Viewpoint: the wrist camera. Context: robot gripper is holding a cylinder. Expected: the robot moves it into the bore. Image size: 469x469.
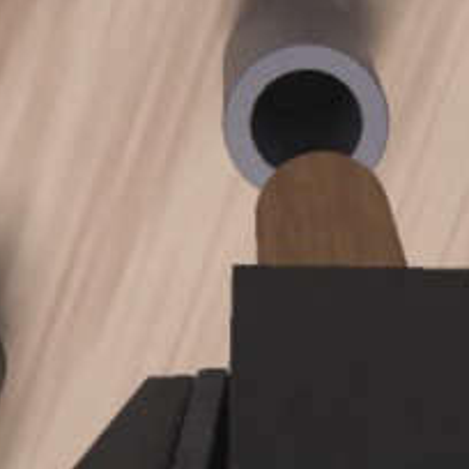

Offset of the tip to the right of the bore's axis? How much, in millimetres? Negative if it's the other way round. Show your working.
Tip at [322, 215], bore at [306, 124]
Gap along the axis ≈ 38.4 mm
Pushed straight in, it lands at [305, 118]
Its miss has a component of 0.7 px to the left
Scale that way ≈ 8.92 px/mm
Offset = 0.7 / 8.92 = 0.1 mm
Answer: -0.1

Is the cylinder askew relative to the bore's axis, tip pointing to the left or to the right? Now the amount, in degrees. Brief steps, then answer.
Tip at [322, 215]
50 mm back along its center line: [358, 425]
If it were straight, that would be at [358, 425]
The difference has a component of 0.0 px to the right
At about 14.85 px/mm, that's 0.0 / 14.85 = 0.0 mm
Its back end leans asin(0.0 / 50) = 0° that way
Answer: 0 deg

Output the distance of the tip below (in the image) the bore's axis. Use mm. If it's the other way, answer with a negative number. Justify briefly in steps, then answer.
Tip at [322, 215], bore at [306, 124]
Gap along the axis ≈ 38.4 mm
Pushed straight in, it lands at [305, 118]
Its miss has a component of 6.1 px toward the top of the picture
Scale that way ≈ 8.66 px/mm
Offset = 6.1 / 8.66 = 0.7 mm
Answer: -0.7
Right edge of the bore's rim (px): [363, 122]
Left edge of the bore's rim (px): [249, 125]
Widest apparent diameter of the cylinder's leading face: 119 px
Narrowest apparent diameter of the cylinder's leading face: 113 px
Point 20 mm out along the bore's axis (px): [314, 170]
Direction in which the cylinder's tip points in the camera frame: [-0.10, -0.23, 0.97]
